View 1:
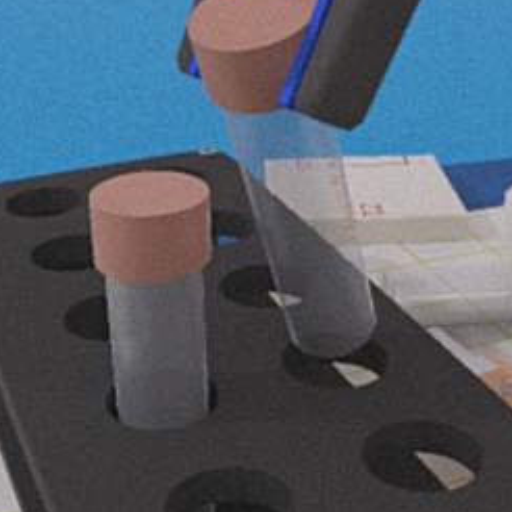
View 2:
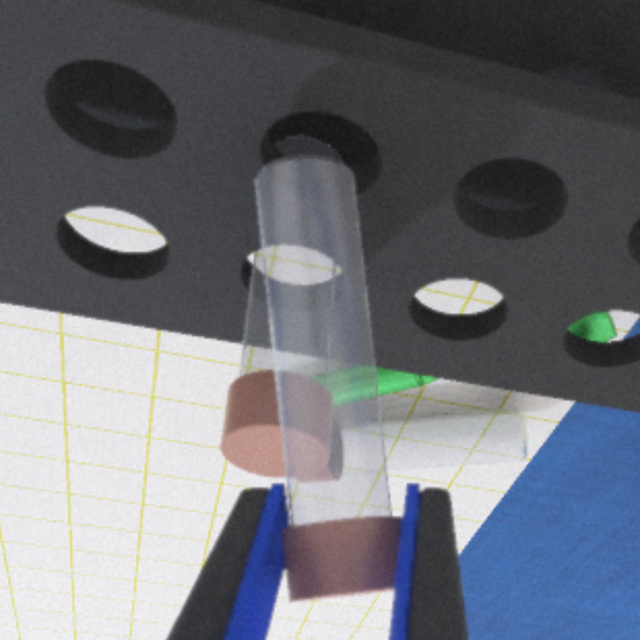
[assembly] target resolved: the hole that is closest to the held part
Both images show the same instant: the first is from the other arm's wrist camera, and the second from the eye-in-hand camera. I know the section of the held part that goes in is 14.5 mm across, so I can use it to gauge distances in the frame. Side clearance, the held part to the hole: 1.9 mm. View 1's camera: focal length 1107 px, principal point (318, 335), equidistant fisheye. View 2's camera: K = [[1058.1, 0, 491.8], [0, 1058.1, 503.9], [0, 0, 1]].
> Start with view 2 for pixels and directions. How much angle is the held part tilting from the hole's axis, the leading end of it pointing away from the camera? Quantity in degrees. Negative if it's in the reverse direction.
-19
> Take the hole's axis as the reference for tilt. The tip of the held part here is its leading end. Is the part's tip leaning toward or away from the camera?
It's leaning toward the camera.
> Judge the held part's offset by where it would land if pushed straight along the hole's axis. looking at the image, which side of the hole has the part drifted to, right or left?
left
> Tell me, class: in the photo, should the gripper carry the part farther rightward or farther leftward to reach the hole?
It should carry it farther rightward.
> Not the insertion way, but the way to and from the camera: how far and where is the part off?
1.1 mm too close to the camera
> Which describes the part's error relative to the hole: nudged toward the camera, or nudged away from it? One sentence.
It's nudged toward the camera.
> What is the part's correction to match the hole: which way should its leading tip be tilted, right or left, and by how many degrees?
Right, 11 degrees
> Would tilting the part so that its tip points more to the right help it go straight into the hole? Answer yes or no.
yes
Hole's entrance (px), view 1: (334, 359)
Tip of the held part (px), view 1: (333, 327)
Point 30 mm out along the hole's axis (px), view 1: (337, 192)
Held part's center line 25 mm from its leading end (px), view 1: (306, 220)
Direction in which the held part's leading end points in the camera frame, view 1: [0.18, 0.65, 0.74]
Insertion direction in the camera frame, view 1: [-0.01, 0.87, 0.49]
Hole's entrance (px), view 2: (321, 158)
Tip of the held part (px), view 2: (304, 173)
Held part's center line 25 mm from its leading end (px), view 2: (322, 337)
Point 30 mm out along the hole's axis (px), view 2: (305, 319)
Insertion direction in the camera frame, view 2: [0.00, -0.89, 0.45]
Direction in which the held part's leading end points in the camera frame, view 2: [-0.12, -0.99, 0.09]
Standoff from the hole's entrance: 4.7 mm
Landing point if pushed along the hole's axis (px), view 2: (306, 150)
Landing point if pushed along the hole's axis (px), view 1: (333, 351)
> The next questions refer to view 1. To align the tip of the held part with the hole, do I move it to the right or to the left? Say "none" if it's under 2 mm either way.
none
